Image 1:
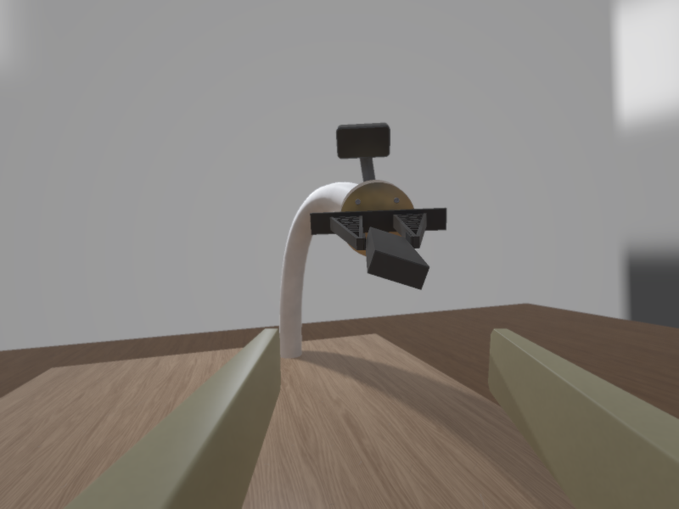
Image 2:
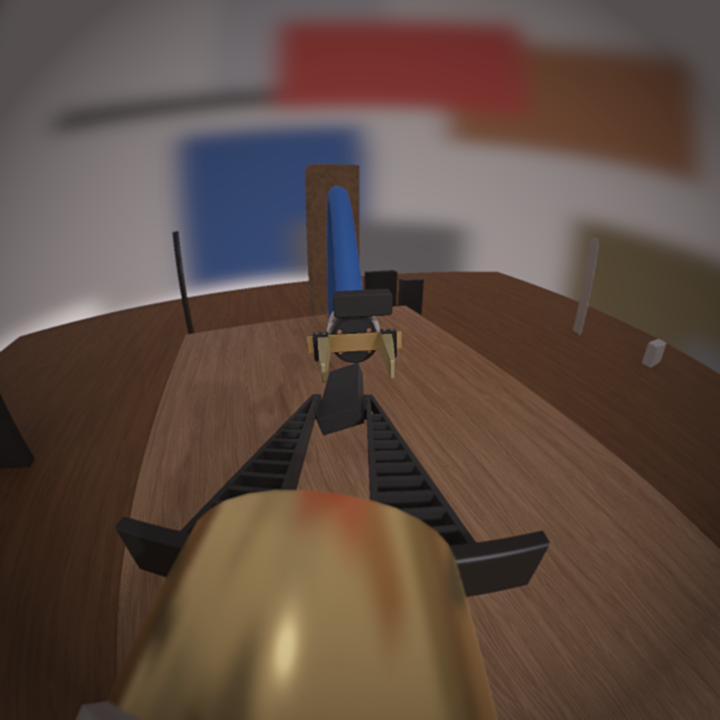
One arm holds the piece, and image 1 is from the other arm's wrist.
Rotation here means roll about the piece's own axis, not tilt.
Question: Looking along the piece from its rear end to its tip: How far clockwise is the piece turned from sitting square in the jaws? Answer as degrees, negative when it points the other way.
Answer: -20
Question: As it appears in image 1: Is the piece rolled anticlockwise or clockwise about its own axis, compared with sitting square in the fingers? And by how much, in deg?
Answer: 20° clockwise
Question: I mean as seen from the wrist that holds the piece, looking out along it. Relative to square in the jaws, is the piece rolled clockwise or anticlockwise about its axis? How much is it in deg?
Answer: 20° anticlockwise
